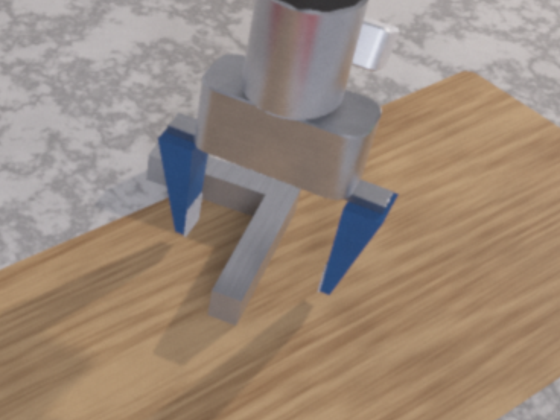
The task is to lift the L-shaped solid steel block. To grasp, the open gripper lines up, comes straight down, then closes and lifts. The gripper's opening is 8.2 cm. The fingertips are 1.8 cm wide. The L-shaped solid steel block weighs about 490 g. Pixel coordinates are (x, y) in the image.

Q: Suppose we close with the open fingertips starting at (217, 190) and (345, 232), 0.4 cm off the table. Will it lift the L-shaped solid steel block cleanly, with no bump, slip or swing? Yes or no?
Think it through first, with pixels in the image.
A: Way in: a finger hits the L-shaped solid steel block at (215, 178).
Answer: No
